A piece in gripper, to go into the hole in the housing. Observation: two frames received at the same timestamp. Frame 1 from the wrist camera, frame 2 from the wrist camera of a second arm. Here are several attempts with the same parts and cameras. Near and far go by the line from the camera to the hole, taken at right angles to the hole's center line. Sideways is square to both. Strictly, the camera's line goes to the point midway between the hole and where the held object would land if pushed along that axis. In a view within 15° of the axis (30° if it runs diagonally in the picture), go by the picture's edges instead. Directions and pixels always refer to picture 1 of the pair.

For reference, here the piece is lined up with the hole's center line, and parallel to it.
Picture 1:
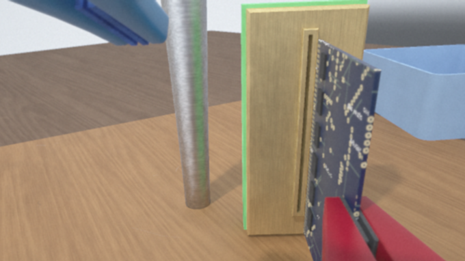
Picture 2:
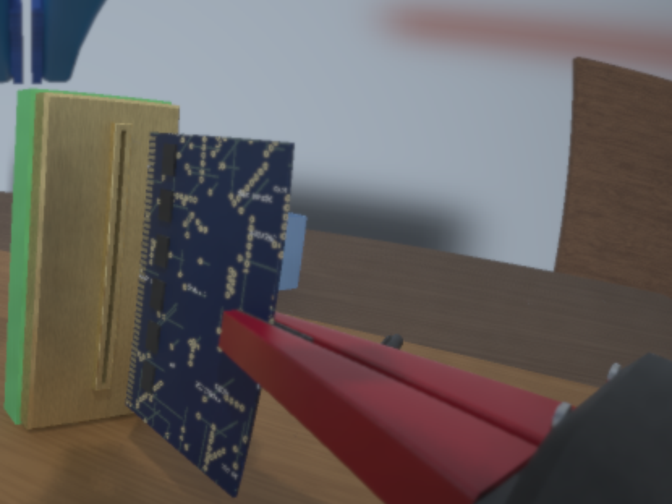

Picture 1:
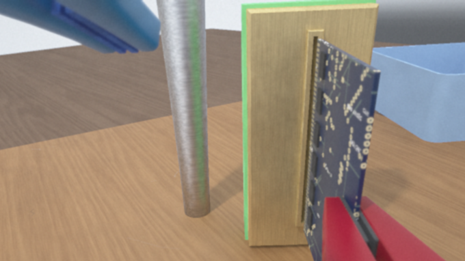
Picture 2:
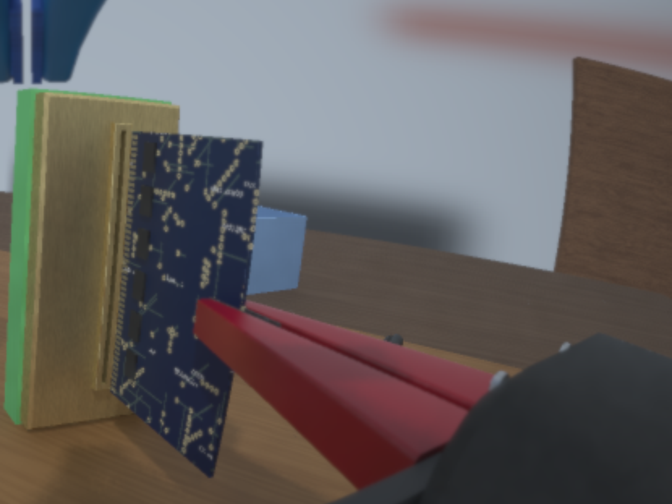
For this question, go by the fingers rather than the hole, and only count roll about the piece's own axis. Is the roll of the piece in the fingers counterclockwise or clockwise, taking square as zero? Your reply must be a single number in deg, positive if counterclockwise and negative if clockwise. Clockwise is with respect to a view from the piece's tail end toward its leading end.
0.3
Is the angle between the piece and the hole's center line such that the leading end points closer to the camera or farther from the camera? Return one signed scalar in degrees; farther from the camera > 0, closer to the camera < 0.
-0.2
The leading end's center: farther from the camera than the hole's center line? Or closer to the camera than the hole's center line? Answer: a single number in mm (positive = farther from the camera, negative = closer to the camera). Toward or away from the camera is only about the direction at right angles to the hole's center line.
0
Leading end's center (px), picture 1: (311,146)

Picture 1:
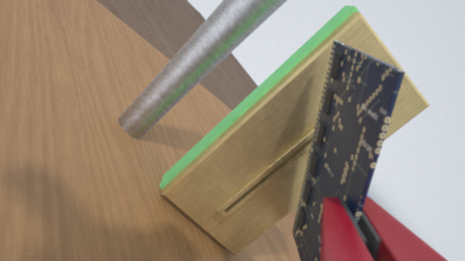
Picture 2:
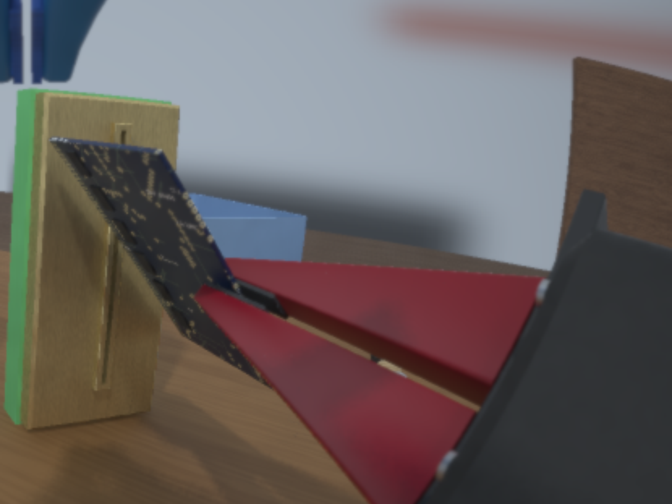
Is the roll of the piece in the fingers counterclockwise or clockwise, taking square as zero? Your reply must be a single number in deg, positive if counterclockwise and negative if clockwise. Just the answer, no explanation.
-7.3
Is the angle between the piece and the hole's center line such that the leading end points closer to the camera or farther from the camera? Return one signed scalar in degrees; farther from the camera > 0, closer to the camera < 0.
-1.0
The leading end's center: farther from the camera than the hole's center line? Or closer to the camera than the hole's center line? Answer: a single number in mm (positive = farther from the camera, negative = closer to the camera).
0
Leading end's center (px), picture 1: (311,147)
